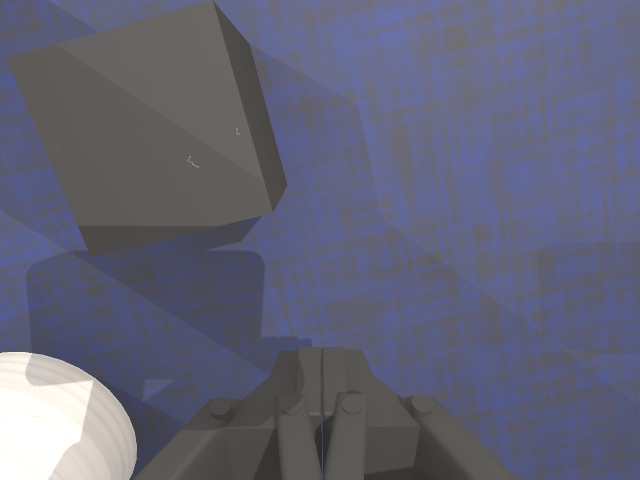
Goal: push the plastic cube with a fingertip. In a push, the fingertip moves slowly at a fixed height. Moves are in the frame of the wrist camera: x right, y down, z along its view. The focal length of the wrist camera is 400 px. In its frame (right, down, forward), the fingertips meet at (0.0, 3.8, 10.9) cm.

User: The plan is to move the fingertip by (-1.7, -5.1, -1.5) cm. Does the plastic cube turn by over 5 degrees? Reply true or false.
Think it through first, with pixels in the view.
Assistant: The push goes from (321, 378) to (248, 182).
In the view, it goes mostly up.
The center of mass is at (180, 136). Projected to the push's height, it's at (156, 138).
The push's line passes right of the center of mass.
Pushing up, right of the center of mass, turns it counterclockwise.
Answer: true

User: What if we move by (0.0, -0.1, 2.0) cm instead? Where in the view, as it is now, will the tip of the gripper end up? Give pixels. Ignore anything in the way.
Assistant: (321, 353)

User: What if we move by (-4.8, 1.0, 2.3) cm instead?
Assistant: (177, 384)

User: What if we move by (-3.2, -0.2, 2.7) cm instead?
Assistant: (226, 343)

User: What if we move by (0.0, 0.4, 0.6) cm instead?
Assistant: (321, 385)

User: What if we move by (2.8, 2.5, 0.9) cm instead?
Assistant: (414, 452)

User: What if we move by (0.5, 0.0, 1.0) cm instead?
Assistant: (338, 366)
